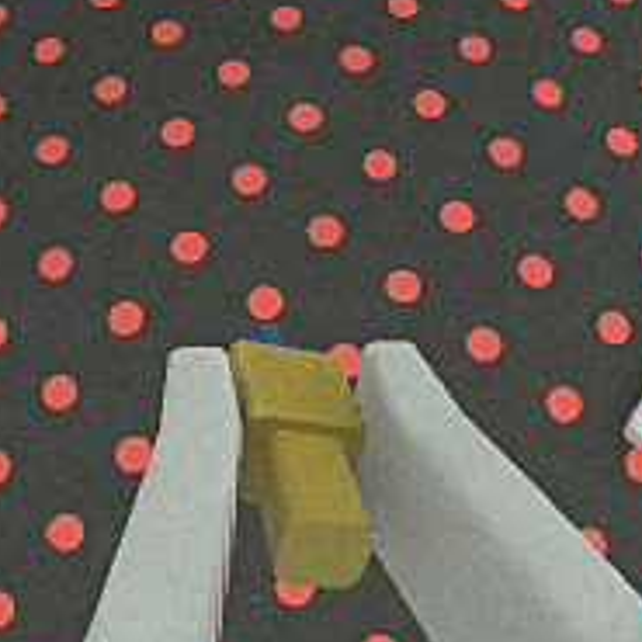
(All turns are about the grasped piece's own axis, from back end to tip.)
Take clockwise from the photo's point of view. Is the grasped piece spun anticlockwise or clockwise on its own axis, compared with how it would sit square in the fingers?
Clockwise

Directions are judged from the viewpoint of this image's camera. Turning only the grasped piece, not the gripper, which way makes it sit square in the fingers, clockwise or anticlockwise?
Anticlockwise

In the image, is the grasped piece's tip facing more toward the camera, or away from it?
Away
